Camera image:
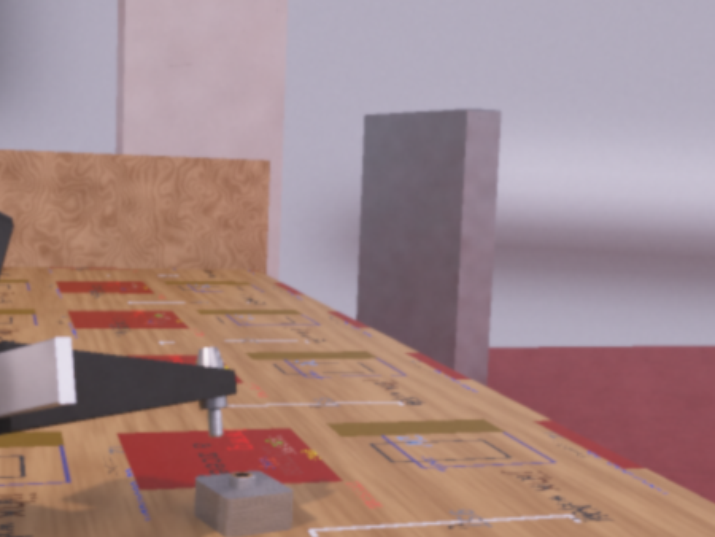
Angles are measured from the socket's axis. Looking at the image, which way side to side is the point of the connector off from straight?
Right
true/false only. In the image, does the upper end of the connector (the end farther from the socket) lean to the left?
true
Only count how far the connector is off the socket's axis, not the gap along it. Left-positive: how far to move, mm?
-10.5 mm
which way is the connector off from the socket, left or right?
left
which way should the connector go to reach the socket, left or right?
right
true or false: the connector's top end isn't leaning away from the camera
false
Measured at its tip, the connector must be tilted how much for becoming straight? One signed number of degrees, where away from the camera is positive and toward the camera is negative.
+15°
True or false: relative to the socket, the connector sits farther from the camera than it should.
False
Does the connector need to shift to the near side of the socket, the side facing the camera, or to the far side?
far
